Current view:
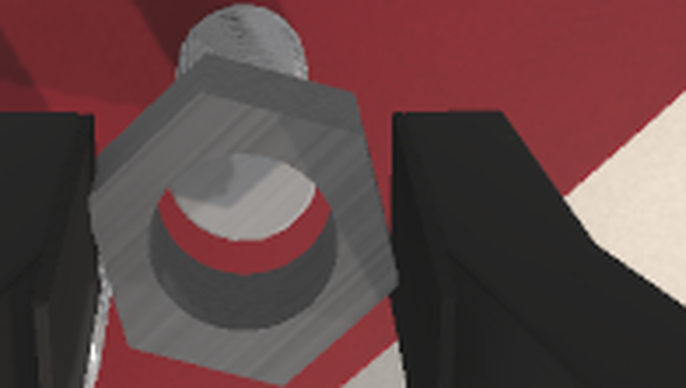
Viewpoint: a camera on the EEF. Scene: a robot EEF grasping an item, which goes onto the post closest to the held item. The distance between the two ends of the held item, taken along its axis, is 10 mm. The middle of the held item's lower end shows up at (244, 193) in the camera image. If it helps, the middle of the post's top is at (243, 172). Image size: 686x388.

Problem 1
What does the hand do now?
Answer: It's lined up and straight, so slide it straight on.
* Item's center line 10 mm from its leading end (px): (243, 243)
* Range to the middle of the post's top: 12.7 cm
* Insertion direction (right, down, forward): [-0.03, -0.28, 0.96]
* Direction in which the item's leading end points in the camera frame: [-0.01, -0.25, 0.97]
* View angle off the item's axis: 20.0 degrees
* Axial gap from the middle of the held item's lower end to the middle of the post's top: 5.0 mm
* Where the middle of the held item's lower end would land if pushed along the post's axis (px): (244, 168)
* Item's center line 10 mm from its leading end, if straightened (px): (244, 247)
